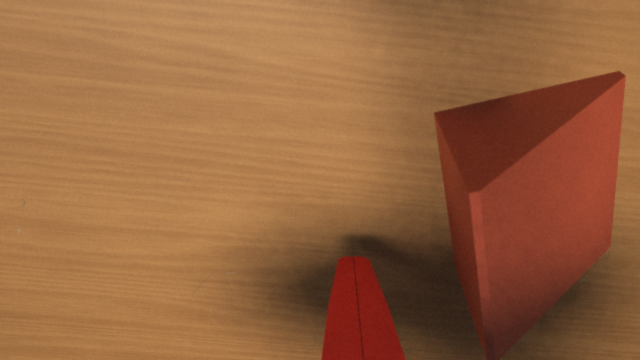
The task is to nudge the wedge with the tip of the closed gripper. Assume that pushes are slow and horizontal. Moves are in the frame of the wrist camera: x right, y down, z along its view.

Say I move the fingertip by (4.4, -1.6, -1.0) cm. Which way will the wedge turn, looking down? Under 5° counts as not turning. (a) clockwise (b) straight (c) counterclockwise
b
